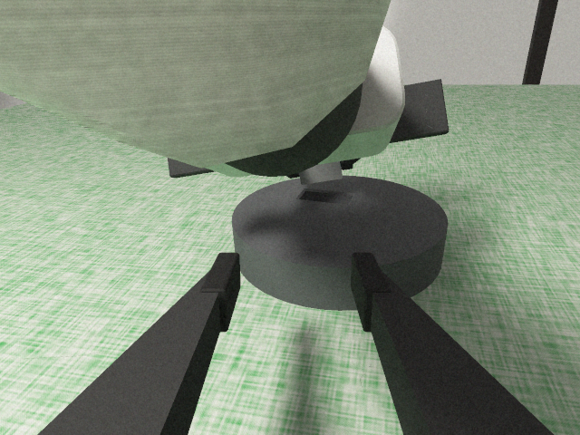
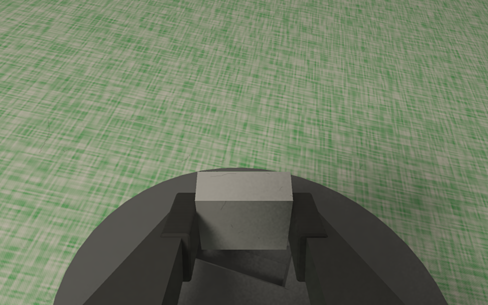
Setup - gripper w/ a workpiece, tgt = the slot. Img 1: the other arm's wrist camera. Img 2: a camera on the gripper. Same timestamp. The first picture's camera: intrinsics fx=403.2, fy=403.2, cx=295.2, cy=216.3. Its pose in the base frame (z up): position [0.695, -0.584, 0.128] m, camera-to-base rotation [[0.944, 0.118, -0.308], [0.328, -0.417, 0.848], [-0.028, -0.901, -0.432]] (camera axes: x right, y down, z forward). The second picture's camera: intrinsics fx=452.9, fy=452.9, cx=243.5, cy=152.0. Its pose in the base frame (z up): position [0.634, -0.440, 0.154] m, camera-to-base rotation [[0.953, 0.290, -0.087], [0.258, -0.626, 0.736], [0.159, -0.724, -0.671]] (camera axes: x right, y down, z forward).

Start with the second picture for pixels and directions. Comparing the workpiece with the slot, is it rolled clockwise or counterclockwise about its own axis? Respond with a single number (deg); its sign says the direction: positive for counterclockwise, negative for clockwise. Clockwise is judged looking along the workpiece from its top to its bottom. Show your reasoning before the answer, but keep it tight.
Across its bottom, its midline runs from (202, 235) to (285, 235)
Matched to the slot, that would run from (204, 225) to (284, 245)
So it's rolled about 16° counterclockwise
Final answer: +16
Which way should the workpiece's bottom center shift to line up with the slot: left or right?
right
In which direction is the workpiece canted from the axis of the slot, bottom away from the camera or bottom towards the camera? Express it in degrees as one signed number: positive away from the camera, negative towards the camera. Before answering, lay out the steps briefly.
If it were straight, the workpiece would be seen about 38° from end-on
It's seen about 32° from end-on
Its top leans 38 - 32 = 6° towards the camera, so its bottom points away from the camera
Final answer: +6
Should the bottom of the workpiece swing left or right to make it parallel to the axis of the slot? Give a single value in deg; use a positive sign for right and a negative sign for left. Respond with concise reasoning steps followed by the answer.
Bottom at (244, 235)
20 mm back along its center line: (244, 197)
If it were straight, that would be at (255, 193)
The difference has a component of 9.5 px left
At about 3.51 px/mm, that's 9.5 / 3.51 = 2.7 mm
Its top leans asin(2.7 / 20) = 8° that way, so its bottom points right
Final answer: -8
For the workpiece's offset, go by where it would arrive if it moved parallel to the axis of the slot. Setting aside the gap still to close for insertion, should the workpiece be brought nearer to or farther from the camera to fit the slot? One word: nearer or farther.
farther
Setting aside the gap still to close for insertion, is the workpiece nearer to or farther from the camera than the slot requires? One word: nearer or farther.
nearer
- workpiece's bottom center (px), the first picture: (321, 178)
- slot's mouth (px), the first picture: (325, 196)
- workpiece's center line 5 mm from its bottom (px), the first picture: (320, 171)
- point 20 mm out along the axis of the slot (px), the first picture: (325, 167)
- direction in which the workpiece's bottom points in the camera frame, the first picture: [0.19, 0.85, 0.49]
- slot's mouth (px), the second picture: (244, 249)
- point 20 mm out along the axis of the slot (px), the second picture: (254, 212)
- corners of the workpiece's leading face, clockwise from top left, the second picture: (203, 221), (284, 221), (286, 249), (201, 249)
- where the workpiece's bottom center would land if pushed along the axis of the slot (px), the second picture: (237, 260)
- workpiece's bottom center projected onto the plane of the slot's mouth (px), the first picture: (321, 199)
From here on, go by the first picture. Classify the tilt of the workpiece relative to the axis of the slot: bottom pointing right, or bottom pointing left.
right
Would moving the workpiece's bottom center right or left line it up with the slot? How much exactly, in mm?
right, 2.5 mm
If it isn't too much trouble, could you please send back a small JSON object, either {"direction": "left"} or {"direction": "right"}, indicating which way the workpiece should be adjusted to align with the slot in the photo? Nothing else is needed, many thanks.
{"direction": "right"}
